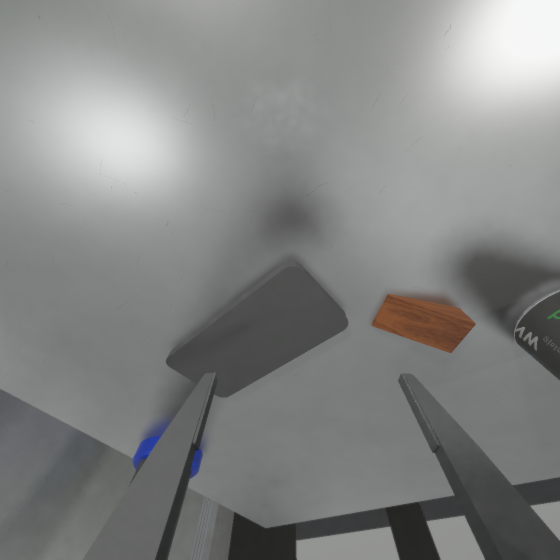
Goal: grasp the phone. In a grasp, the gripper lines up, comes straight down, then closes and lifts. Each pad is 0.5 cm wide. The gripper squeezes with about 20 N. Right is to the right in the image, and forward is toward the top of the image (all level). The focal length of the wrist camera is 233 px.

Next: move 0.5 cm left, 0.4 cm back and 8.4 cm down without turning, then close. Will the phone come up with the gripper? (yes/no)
no

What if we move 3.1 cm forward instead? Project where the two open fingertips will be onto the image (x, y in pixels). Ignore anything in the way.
(204, 322) and (419, 322)

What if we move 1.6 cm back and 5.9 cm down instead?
(241, 318) and (357, 318)
